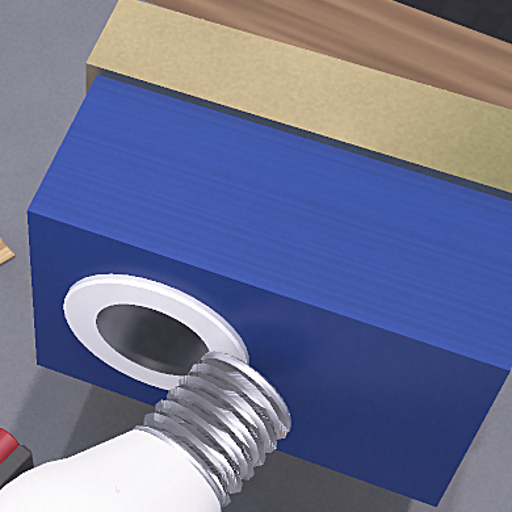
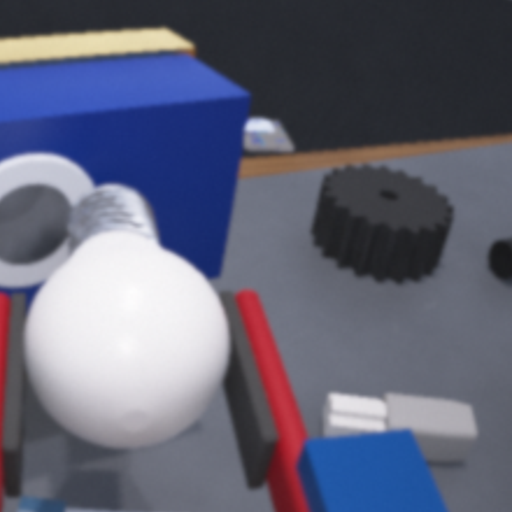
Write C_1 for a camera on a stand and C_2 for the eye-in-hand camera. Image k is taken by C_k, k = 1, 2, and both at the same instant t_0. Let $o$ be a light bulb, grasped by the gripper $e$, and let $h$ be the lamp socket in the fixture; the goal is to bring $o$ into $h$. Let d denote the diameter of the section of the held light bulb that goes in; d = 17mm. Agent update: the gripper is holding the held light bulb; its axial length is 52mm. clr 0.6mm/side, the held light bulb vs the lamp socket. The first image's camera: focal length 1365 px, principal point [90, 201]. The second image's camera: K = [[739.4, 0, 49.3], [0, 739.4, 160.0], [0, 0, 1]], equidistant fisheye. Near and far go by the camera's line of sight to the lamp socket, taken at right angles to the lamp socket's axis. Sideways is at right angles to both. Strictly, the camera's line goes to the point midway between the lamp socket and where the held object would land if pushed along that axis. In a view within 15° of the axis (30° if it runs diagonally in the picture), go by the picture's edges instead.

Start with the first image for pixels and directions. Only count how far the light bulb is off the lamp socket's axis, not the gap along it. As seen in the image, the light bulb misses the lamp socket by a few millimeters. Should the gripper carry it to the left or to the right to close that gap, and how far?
To the left, 15.6 mm
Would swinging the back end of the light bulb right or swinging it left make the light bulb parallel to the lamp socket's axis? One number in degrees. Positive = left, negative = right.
-19
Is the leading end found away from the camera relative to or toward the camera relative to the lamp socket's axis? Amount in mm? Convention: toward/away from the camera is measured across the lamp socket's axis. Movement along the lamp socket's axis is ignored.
Toward, 1.8 mm
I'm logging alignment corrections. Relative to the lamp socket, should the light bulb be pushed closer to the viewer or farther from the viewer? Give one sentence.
It should be pushed farther from the viewer.
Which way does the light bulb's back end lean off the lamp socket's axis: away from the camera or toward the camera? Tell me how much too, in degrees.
Away, 4°
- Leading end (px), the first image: [247, 391]
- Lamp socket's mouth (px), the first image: [152, 340]
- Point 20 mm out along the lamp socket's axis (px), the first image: [103, 456]
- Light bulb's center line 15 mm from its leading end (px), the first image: [182, 464]
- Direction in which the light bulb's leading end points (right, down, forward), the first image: [0.66, -0.63, 0.41]
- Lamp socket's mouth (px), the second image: [29, 225]
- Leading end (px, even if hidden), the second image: [110, 220]
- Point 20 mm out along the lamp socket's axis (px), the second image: [66, 284]
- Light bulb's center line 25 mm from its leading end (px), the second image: [120, 300]
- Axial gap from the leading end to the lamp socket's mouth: 2.8 mm
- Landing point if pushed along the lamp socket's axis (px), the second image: [104, 213]
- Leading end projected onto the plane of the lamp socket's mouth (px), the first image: [253, 375]
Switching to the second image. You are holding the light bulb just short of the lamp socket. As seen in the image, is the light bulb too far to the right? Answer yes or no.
Yes
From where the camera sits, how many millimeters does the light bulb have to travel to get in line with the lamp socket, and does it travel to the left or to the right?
13.2 mm, to the left
